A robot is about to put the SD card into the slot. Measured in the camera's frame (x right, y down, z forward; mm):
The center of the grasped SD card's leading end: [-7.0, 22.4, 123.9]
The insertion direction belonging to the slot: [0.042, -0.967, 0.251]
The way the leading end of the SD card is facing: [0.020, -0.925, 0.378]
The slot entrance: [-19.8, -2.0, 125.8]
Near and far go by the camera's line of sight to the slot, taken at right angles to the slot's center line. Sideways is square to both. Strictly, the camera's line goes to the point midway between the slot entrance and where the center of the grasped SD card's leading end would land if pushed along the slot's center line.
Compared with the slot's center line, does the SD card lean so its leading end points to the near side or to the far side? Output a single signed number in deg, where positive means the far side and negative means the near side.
8
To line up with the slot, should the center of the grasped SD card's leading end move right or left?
Left
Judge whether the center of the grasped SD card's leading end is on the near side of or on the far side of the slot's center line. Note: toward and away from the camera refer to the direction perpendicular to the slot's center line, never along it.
Far side
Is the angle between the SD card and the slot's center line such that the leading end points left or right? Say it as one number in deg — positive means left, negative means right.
0
